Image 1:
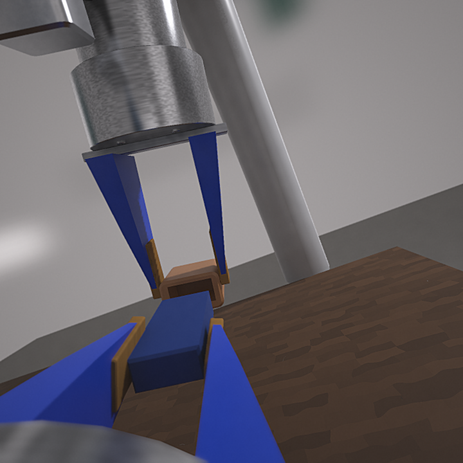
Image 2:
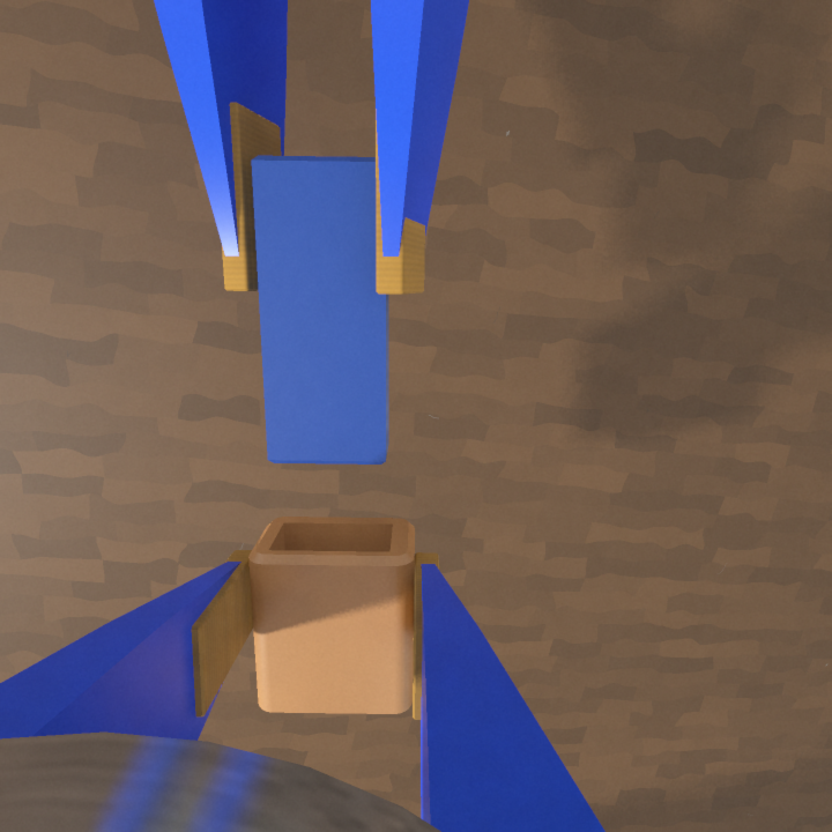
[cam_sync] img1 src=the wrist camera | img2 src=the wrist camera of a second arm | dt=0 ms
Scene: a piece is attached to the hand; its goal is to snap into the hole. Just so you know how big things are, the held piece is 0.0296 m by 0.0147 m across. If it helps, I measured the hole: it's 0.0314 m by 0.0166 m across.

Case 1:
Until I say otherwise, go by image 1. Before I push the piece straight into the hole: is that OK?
Yes. It's lined up and straight, so guide it straight in.

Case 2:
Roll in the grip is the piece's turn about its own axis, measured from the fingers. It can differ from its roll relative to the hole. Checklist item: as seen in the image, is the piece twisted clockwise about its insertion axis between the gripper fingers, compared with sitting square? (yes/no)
No

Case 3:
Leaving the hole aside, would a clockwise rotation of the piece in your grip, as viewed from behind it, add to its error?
No
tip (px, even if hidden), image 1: [188, 305]
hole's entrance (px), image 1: [191, 293]
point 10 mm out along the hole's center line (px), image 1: [190, 298]
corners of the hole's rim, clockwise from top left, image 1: [167, 287], [211, 277], [216, 300], [172, 309]
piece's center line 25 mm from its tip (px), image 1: [182, 322]
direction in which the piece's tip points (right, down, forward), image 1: [-0.02, -0.12, 0.99]
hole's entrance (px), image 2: [334, 536]
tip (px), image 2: [331, 456]
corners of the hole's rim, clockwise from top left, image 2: [283, 522], [392, 524], [390, 551], [268, 550]
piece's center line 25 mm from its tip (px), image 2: [328, 362]
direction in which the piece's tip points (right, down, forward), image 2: [-0.01, 0.97, 0.24]
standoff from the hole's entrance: 22.9 mm
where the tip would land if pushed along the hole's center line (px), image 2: [333, 536]
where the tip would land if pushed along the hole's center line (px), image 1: [192, 294]

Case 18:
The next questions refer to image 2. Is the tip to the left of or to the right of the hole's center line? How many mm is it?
0.2 mm left
